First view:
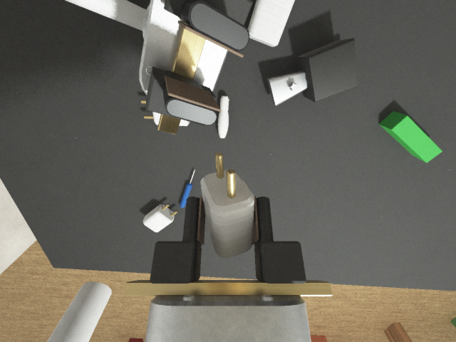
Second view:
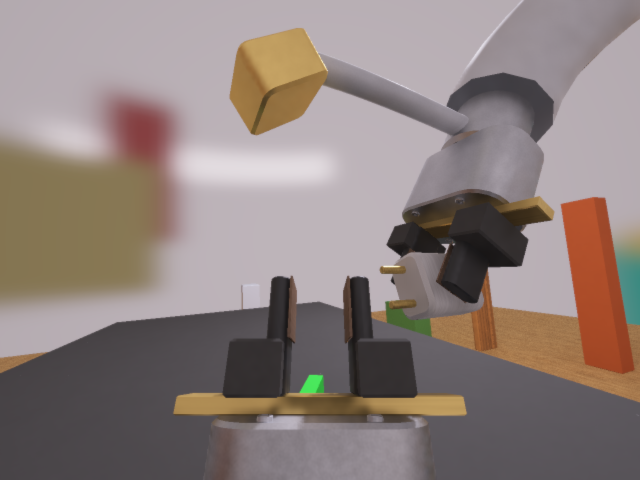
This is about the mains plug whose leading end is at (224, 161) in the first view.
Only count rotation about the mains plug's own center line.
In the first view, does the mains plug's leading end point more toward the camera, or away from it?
toward

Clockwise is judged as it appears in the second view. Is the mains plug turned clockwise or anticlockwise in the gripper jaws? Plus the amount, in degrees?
19.5 degrees anticlockwise
